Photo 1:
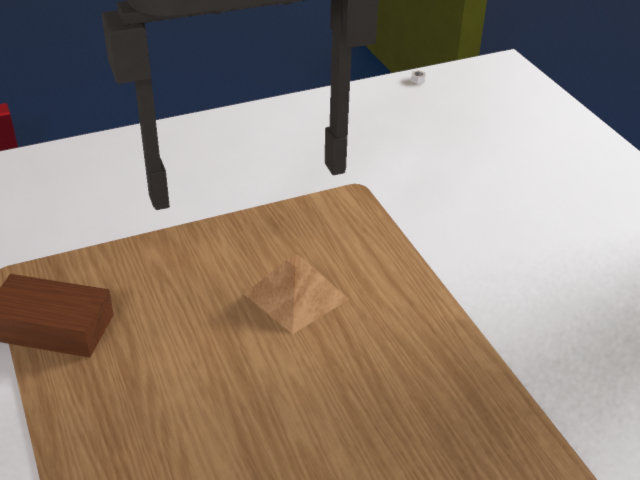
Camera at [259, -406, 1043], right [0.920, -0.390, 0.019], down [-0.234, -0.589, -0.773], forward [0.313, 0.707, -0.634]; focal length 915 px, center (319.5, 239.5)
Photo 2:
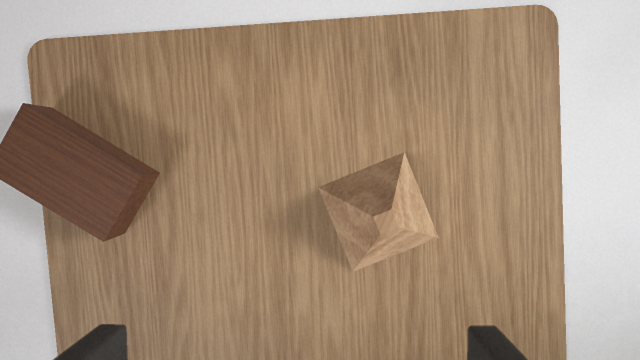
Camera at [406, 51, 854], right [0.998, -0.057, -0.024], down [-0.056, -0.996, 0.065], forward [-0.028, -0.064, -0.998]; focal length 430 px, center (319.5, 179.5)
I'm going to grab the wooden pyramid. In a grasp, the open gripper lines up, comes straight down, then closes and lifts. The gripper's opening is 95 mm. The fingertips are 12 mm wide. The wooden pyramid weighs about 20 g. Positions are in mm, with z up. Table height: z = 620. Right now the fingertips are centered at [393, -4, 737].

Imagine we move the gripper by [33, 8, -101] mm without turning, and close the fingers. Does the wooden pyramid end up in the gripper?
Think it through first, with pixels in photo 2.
Open fingertips: [282, 241] and [468, 241]
Their height above the table: 16 mm
Way in: clear.
The fingers overlap it by 14 mm from their tips.
They meet a corner or a slope.
That's too steep for friction to hold.
Answer: No.
